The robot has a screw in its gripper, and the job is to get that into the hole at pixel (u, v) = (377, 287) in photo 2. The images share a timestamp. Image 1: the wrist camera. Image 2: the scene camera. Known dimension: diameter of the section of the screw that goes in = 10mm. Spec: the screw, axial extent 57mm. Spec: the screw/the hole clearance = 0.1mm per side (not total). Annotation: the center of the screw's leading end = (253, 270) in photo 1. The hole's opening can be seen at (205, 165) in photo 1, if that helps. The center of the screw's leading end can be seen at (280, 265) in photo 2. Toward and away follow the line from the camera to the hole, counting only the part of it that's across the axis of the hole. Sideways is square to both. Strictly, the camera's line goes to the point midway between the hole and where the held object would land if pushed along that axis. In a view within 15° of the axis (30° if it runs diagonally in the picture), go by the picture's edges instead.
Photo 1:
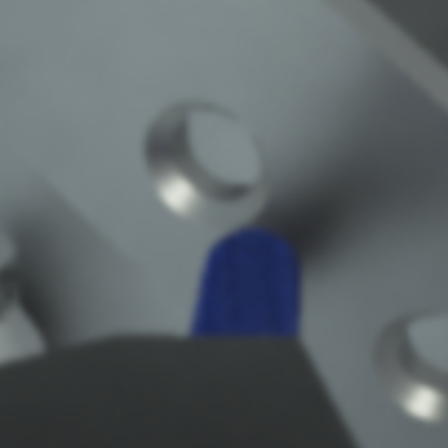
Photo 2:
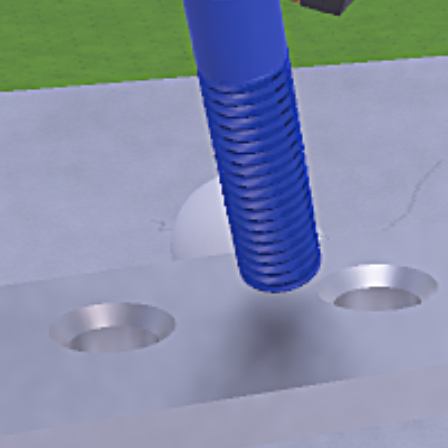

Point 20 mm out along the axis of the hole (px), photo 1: (104, 267)
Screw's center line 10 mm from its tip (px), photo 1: (246, 318)
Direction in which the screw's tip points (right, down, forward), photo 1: [0.01, -0.17, 0.99]
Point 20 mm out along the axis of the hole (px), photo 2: (374, 118)
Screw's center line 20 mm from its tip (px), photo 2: (255, 128)
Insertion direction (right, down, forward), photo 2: [0.02, 0.86, 0.51]
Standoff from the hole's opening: 3 mm
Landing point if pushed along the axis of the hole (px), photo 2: (281, 288)
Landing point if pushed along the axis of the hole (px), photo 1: (264, 255)

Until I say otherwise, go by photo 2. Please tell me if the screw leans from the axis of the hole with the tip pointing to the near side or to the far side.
Far side

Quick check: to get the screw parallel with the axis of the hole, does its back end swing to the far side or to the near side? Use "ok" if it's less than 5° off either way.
Far side

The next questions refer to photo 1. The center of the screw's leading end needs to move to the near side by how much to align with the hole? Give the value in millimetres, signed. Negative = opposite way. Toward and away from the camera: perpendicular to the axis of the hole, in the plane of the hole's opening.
4

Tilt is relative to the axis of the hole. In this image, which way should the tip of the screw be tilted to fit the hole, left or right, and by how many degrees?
Right, 11.9 degrees
